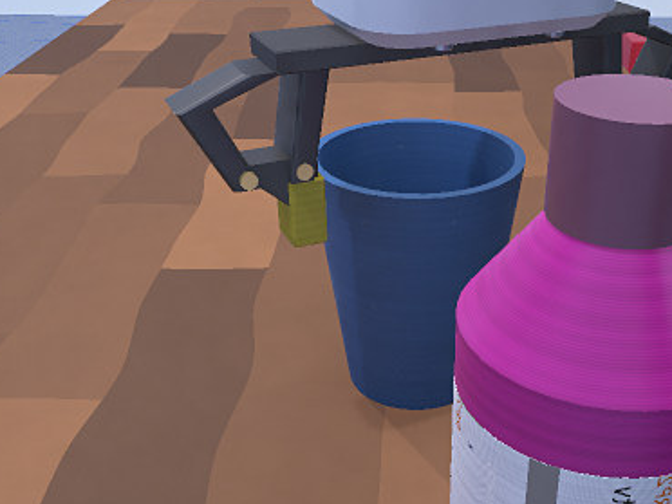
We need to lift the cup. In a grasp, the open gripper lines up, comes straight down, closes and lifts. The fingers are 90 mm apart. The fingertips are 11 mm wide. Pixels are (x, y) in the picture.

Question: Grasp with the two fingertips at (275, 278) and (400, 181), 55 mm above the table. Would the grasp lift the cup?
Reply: No.
